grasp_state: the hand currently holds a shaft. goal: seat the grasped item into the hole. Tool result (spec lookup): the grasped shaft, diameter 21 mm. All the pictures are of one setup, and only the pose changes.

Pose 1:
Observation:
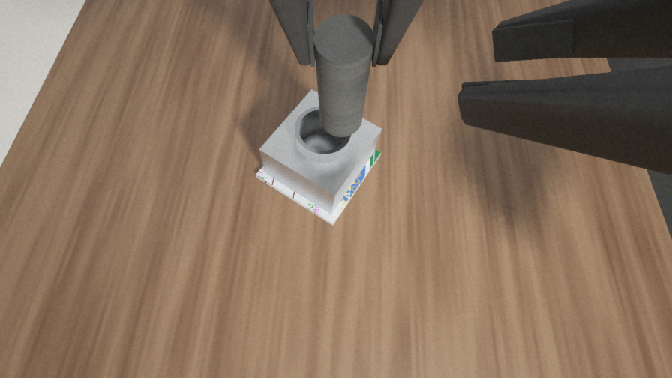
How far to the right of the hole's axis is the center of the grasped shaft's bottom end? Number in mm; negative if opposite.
+8.4
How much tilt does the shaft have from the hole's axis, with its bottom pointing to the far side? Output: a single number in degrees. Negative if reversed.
+6
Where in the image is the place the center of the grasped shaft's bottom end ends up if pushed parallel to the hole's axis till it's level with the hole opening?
x=339, y=130

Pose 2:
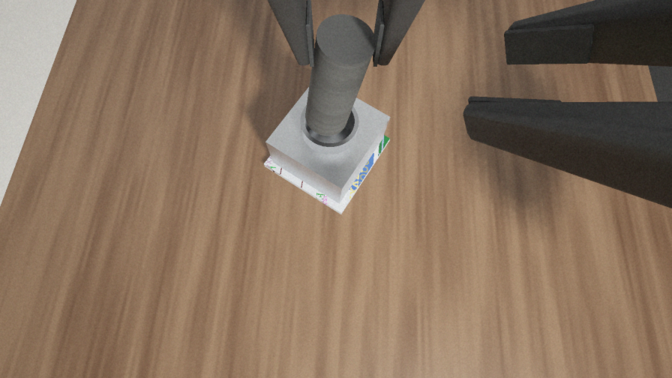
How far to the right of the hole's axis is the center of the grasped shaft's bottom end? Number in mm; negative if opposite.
-1.7
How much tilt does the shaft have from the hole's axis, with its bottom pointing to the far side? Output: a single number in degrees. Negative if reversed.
0
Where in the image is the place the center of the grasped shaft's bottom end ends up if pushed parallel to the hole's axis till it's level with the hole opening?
x=326, y=122

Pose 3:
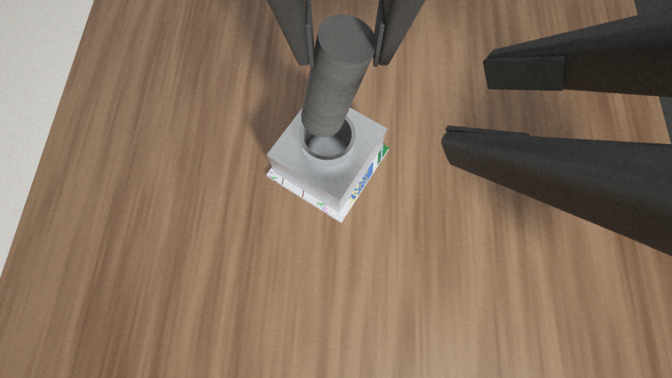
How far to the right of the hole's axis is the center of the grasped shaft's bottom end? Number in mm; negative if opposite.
-2.3
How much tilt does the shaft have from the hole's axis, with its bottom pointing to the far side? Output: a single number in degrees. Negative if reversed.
-1
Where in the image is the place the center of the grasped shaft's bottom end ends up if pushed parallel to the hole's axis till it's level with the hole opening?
x=322, y=130

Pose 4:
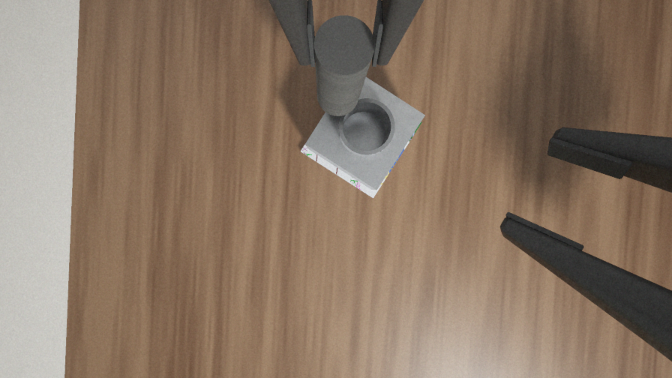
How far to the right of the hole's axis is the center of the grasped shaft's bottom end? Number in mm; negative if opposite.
-15.5
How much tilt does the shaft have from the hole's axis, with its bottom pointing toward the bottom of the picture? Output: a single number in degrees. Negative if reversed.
+3
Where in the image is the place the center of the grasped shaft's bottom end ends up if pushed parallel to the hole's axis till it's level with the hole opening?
x=337, y=100

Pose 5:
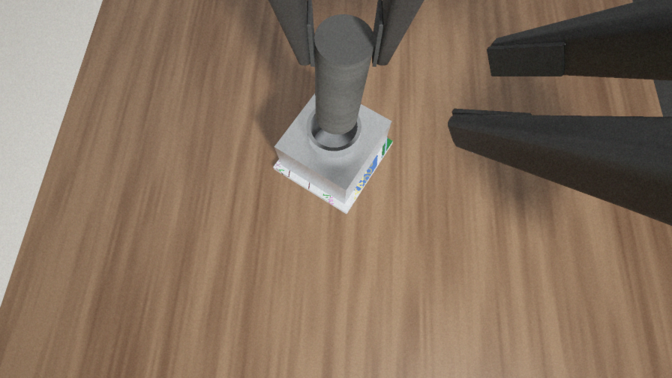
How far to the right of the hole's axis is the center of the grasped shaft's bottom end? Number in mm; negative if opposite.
+1.3
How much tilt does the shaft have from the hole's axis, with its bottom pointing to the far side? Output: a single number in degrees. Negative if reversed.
+2
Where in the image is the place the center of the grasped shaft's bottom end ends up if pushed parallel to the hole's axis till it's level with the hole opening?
x=336, y=130

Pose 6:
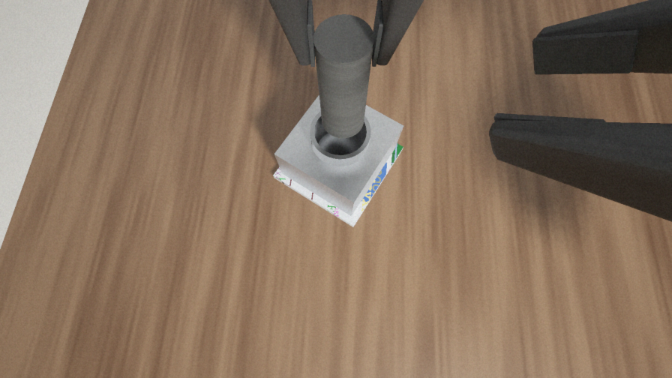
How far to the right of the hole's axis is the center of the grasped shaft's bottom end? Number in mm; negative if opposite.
+1.0
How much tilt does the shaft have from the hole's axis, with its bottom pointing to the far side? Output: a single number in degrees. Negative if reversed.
-1
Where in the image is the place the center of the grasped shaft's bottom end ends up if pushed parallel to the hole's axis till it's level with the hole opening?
x=342, y=119
